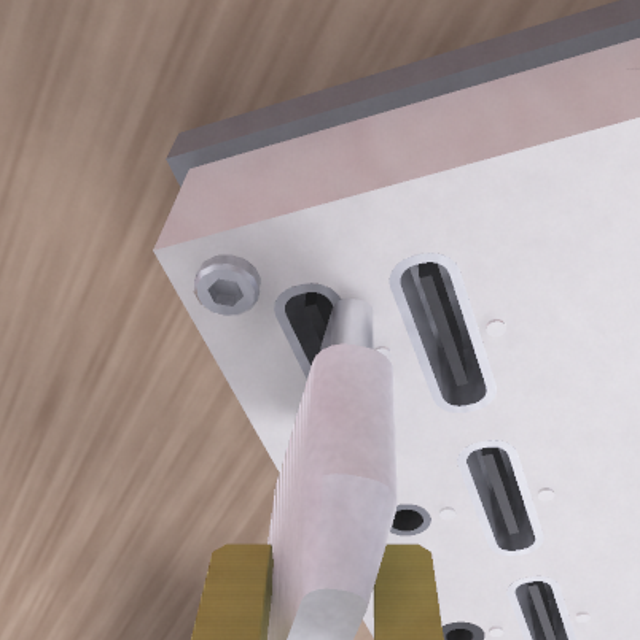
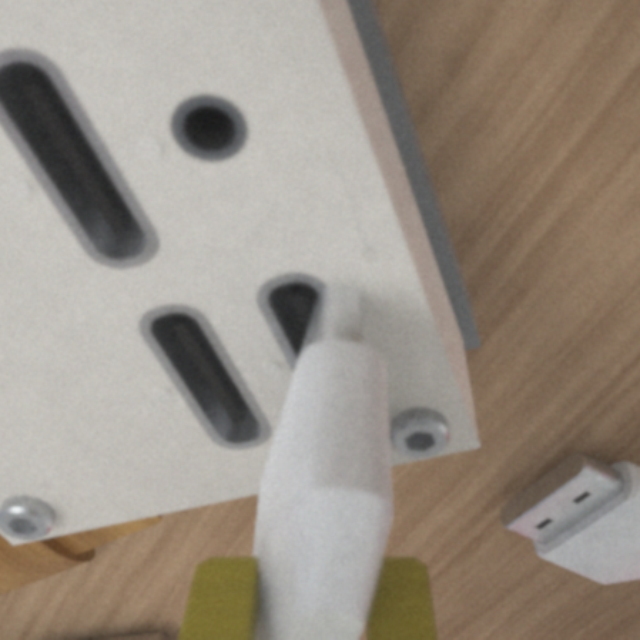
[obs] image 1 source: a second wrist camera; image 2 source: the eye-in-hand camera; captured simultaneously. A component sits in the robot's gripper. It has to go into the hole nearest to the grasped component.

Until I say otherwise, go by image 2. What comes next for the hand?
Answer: Turn the component 32° anticlockwise, as seen from its rear end. Then slide it straight in.
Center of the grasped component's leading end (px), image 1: (334, 366)
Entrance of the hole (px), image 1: (334, 364)
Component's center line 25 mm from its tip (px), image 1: (320, 592)
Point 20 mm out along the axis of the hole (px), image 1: (323, 532)
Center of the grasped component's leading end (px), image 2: (321, 355)
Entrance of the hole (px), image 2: (321, 355)
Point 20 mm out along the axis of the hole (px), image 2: (315, 542)
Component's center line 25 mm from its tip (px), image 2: (312, 606)
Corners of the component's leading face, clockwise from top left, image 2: (322, 279), (366, 288), (320, 420), (281, 414)
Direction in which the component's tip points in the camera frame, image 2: [-0.01, -0.58, 0.81]
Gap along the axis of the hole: 0.2 mm
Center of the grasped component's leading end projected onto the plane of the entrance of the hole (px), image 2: (321, 354)
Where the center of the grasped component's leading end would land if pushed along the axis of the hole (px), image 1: (334, 365)
